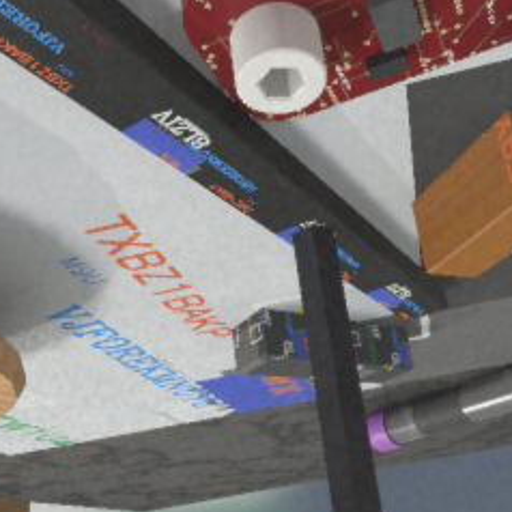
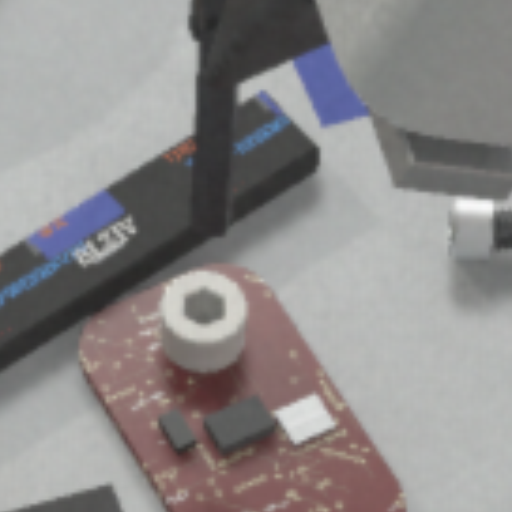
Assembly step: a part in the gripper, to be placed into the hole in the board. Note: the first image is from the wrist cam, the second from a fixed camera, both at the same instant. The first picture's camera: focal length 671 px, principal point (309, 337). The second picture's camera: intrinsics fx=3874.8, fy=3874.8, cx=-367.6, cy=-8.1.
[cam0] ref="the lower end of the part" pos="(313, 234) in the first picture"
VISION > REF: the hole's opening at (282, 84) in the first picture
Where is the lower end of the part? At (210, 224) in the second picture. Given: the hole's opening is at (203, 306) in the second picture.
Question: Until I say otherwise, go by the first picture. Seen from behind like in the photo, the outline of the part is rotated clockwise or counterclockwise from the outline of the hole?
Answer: clockwise
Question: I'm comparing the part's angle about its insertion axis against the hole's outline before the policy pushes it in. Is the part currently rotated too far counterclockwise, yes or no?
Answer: No.
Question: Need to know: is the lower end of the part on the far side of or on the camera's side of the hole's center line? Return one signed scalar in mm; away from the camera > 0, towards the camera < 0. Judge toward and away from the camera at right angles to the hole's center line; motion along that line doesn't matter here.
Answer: -0.1
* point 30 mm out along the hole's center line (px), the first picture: (307, 247)
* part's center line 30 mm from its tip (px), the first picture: (344, 430)
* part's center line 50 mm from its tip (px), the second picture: (219, 51)
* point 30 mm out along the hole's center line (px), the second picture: (208, 211)
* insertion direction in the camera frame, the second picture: [0.09, 0.60, 0.80]
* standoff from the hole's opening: 28.0 mm
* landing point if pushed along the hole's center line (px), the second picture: (205, 312)
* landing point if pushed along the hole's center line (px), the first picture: (289, 83)
